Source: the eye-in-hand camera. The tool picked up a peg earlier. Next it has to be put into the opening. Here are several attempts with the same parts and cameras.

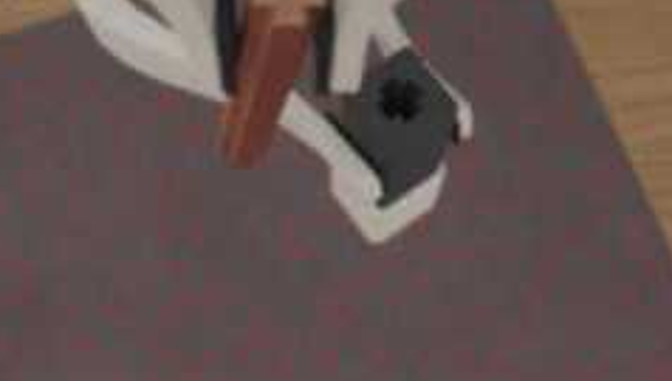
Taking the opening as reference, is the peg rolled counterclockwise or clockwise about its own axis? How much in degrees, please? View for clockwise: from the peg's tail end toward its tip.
Clockwise, 32°

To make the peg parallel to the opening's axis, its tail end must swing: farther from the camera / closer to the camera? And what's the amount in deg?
Farther, 7°
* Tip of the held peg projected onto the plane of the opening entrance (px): [242, 152]

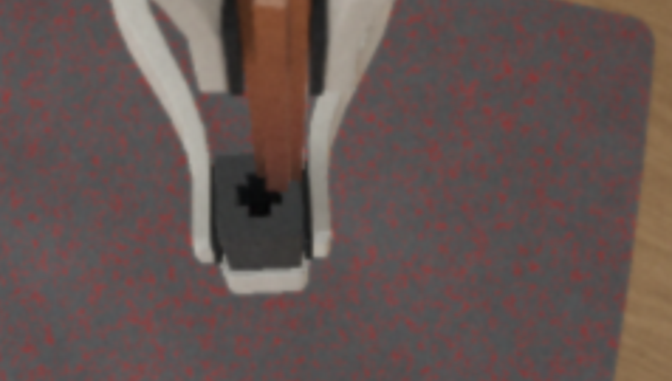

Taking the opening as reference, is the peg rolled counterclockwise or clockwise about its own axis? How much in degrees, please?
Clockwise, 10°

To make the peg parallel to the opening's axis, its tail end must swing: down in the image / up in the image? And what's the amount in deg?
0°
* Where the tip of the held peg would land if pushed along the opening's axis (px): [280, 187]

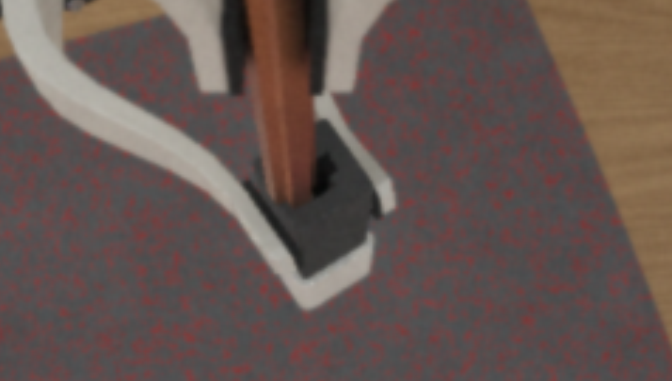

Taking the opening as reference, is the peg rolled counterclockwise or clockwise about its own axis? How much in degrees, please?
Clockwise, 3°

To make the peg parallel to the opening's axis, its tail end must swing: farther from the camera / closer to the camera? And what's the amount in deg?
0°
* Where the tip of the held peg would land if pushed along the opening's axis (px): [292, 190]
